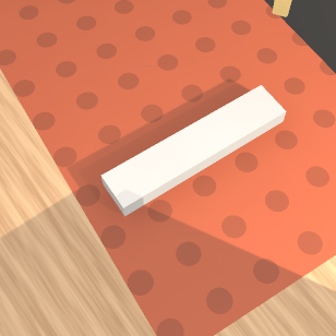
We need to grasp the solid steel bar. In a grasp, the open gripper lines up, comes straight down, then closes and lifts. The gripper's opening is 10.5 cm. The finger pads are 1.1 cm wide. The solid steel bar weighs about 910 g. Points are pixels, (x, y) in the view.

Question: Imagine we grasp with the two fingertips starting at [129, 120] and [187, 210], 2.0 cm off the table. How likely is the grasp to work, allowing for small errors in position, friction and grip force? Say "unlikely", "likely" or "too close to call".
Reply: unlikely
